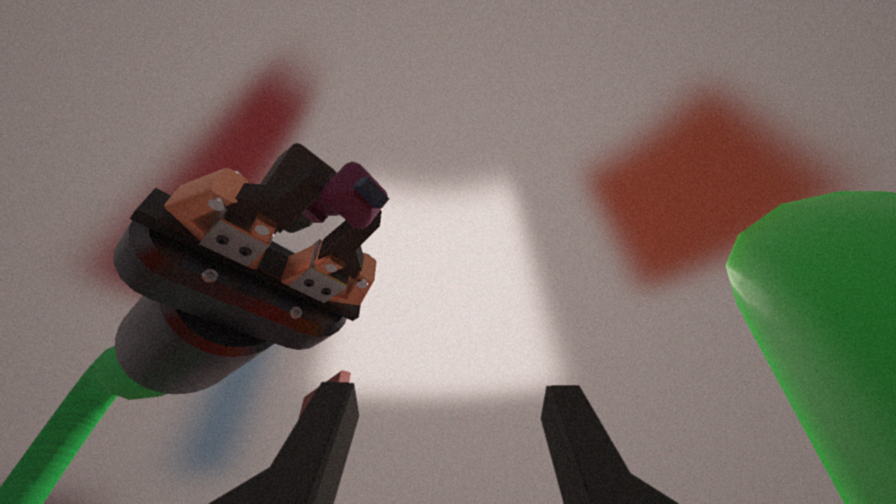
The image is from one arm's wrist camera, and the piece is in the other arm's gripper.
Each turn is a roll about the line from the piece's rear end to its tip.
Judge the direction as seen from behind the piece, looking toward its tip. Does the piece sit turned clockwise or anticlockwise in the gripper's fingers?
anticlockwise
